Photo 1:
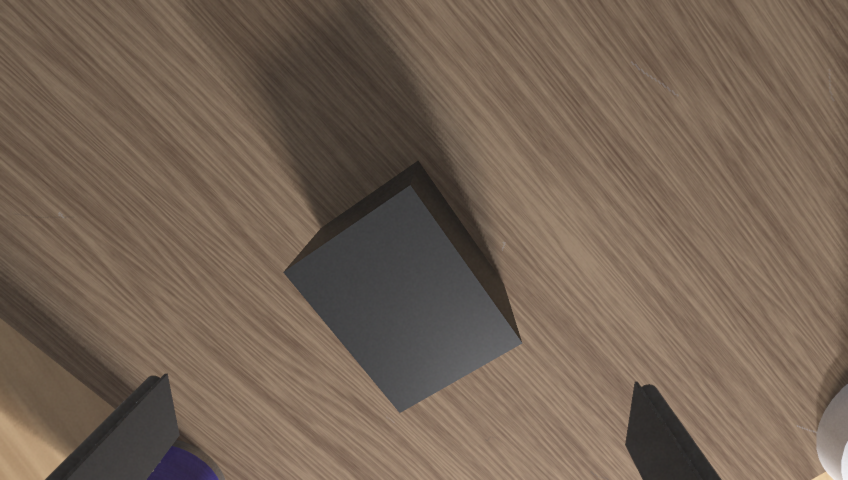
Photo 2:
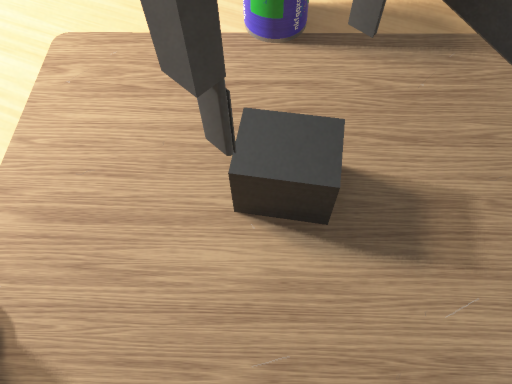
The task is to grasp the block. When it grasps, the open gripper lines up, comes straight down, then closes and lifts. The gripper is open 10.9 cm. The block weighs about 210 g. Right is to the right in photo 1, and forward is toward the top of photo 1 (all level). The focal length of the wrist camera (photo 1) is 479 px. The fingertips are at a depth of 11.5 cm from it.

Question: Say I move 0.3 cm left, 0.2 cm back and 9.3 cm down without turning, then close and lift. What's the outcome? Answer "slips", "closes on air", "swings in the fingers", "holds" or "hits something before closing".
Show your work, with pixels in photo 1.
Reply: Open fingertips: (283, 271) and (539, 274)
Their height above the table: 2.8 cm
Way in: clear.
The fingers overlap it by 2.9 cm from their tips.
Width at the pads: 7.9 cm
Once gripped, the pads press on it about 20° from head-on.
Weight: about 210 g
Center of mass: (409, 278), 0.3 cm horizontally from the middle of where it's gripped
The pads can hold that.
Answer: holds

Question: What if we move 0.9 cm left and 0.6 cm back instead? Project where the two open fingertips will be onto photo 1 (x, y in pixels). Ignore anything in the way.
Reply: (143, 424) and (588, 434)

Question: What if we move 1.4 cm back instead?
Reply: (183, 453) and (621, 463)

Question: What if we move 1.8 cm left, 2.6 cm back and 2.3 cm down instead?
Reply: (170, 427) and (528, 435)
